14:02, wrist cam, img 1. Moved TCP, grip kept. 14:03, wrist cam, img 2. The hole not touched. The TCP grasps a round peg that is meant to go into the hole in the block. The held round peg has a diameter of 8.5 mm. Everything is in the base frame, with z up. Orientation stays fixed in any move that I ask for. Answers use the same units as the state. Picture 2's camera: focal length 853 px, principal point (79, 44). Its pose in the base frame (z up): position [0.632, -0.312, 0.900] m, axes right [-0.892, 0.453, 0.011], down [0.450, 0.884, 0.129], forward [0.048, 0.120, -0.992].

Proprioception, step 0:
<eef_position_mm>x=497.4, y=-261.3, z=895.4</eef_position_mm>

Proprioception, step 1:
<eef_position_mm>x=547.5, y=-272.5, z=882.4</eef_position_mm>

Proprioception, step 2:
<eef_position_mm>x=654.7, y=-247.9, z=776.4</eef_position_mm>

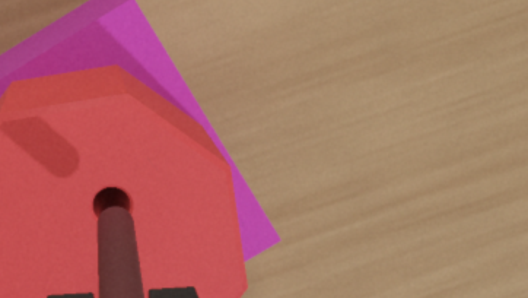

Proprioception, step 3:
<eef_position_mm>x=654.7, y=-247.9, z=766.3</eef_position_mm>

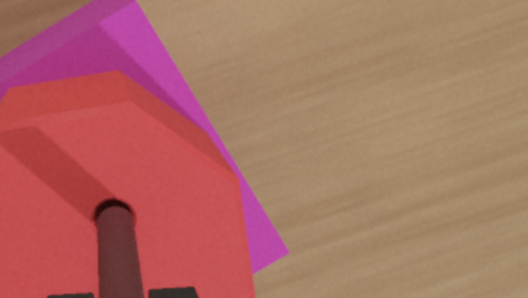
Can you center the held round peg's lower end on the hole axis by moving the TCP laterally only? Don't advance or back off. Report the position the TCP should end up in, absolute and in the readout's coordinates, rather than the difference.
x=654.9, y=-248.0, z=766.3

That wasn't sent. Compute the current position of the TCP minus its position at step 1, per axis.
x=107.2, y=24.6, z=-116.1
